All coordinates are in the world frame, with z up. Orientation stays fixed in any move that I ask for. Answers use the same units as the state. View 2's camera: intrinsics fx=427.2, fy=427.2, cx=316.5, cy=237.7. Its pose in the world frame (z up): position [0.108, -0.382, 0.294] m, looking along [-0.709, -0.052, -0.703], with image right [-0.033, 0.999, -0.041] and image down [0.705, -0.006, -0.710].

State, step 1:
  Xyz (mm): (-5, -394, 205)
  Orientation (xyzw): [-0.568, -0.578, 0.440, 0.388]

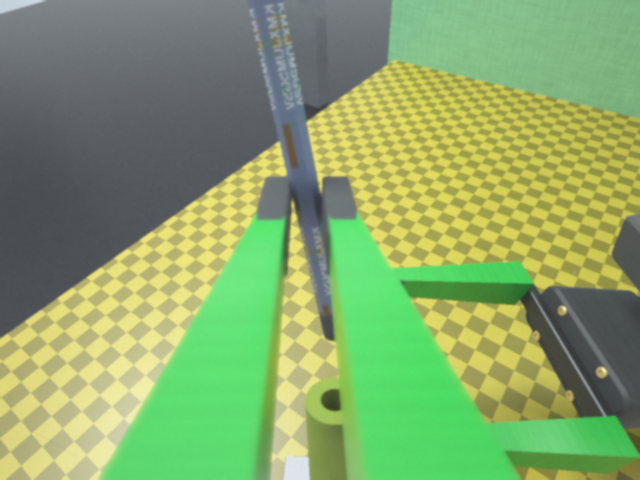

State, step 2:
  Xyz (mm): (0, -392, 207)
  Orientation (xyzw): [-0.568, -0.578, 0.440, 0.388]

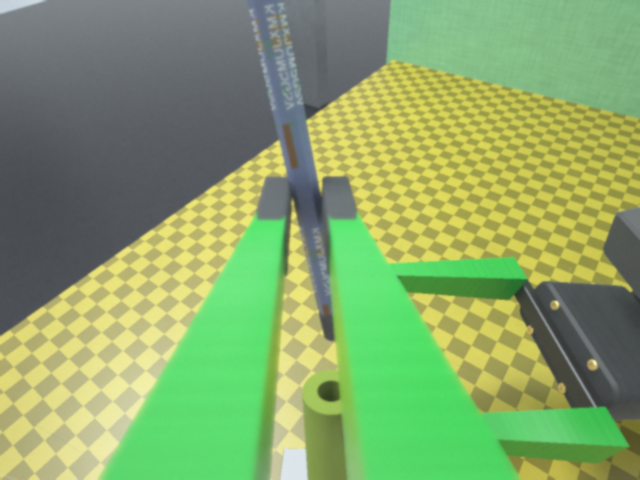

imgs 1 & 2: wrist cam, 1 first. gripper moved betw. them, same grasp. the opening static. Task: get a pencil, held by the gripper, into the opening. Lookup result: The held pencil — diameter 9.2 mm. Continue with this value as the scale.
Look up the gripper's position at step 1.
(-5, -394, 205)
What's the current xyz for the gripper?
(0, -392, 207)
